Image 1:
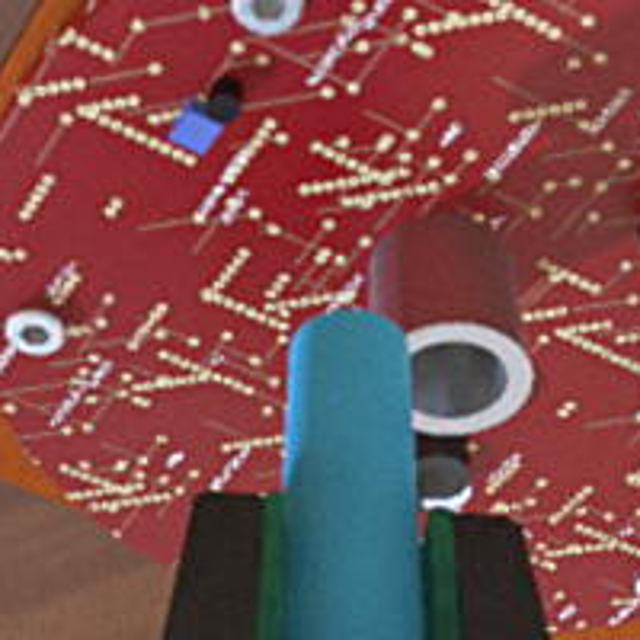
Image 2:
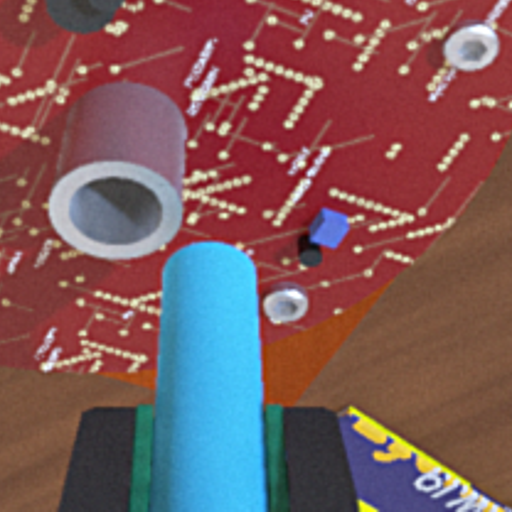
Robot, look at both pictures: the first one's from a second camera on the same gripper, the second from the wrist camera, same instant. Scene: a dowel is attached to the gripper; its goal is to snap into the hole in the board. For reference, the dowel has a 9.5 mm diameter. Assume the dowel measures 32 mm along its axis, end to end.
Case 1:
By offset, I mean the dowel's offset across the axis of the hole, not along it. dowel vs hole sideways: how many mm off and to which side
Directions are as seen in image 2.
10.0 mm, right

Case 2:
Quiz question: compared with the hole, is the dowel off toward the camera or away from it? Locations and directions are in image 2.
Away from it

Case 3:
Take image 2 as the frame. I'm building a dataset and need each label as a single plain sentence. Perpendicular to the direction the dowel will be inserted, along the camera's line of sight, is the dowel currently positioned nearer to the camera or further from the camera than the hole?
It is positioned further from the camera.
